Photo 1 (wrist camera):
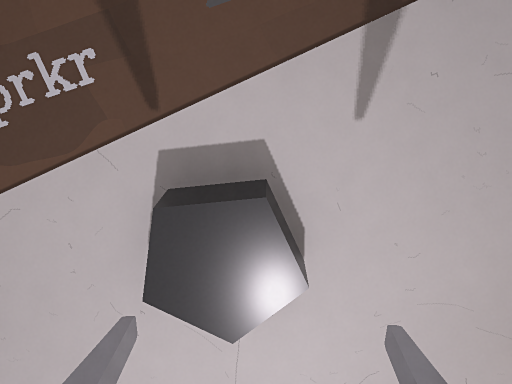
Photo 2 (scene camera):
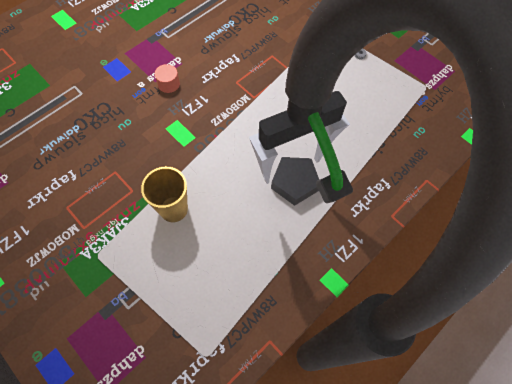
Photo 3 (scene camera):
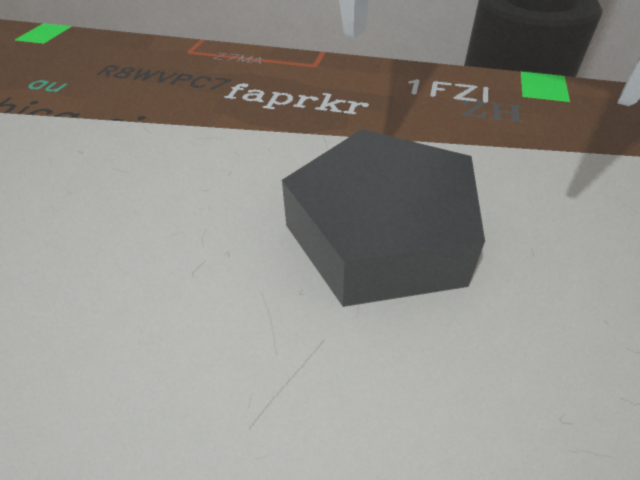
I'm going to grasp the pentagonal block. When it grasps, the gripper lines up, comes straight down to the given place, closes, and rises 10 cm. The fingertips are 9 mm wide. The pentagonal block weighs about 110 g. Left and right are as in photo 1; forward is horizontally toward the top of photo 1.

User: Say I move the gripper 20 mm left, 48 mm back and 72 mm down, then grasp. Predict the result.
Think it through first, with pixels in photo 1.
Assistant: Open fingertips: (152, 307) and (300, 312)
Their height above the table: 7 mm
Way in: clear.
The fingers overlap it by 20 mm from their tips.
They only catch its edge, so the first finger pushes it aside.
Answer: A finger catches its edge, and pushes it aside.

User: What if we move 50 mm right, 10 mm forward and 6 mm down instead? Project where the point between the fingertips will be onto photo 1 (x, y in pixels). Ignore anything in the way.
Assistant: (408, 295)

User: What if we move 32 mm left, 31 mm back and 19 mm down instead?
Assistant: (182, 358)

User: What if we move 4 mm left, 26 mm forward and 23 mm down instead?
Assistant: (252, 229)
